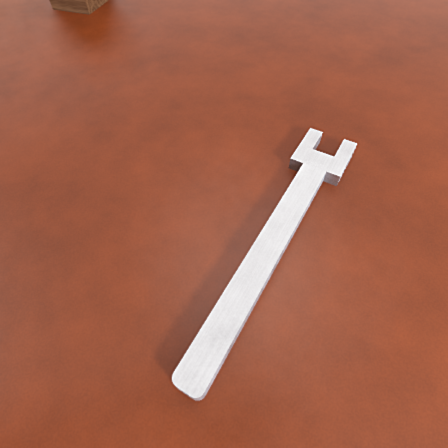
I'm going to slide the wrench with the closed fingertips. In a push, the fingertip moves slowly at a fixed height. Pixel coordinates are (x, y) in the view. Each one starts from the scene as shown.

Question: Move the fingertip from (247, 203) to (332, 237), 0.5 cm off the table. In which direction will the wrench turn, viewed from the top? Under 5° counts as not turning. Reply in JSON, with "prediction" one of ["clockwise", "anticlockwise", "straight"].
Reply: {"prediction": "clockwise"}

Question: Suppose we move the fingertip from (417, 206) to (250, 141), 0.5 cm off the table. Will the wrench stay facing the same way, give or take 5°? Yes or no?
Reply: No

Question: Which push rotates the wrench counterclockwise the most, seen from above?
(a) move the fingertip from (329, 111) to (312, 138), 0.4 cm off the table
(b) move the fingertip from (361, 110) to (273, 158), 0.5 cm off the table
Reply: (b)

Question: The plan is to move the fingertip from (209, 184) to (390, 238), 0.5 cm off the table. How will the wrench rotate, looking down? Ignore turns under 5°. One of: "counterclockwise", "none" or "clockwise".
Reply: clockwise

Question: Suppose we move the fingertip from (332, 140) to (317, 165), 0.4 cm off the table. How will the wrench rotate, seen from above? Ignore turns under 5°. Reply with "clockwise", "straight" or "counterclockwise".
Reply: straight

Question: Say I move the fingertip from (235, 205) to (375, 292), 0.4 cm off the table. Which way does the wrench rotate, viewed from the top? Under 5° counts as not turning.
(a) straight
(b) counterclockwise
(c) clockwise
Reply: b

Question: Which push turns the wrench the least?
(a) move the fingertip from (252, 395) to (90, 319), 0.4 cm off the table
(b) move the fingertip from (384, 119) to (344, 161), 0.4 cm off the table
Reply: (b)

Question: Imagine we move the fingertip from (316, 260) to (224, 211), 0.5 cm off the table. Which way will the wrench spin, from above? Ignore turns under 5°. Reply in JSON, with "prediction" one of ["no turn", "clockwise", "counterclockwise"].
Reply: {"prediction": "clockwise"}

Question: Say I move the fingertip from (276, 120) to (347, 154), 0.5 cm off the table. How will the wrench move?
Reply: It slides, and turns clockwise by about 15° (seen from above).

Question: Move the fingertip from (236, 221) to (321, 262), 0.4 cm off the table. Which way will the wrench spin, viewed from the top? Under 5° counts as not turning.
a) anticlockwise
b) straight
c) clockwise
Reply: a

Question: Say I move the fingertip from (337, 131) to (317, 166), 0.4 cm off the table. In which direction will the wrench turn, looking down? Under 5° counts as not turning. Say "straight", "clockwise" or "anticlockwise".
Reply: straight

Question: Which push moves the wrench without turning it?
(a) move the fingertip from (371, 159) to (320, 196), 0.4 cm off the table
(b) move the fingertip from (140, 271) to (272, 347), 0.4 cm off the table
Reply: (a)

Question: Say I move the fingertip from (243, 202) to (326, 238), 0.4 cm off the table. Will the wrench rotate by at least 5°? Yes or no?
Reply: Yes
